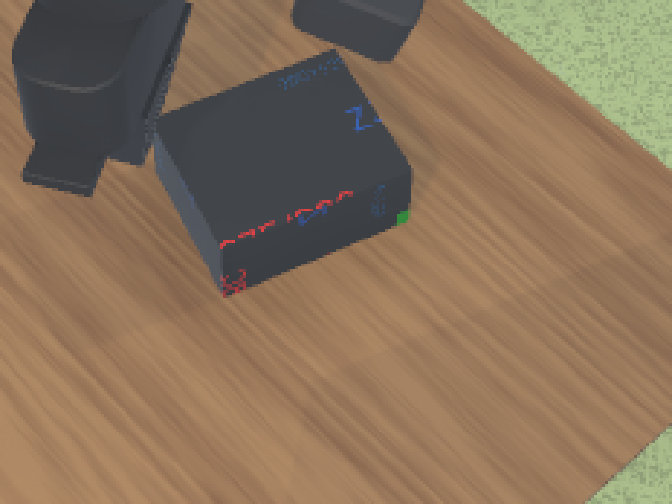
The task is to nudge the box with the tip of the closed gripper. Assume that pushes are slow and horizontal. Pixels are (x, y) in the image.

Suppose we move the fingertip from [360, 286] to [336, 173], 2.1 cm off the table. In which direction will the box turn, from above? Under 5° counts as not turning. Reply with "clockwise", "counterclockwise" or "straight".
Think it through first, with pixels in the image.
In the image, it goes mostly up.
The center of mass is at [280, 170]. Projected to the push's height, it's at [280, 164].
The push's line passes right of the center of mass.
Pushing up, right of the center of mass, turns it counterclockwise.
Answer: counterclockwise
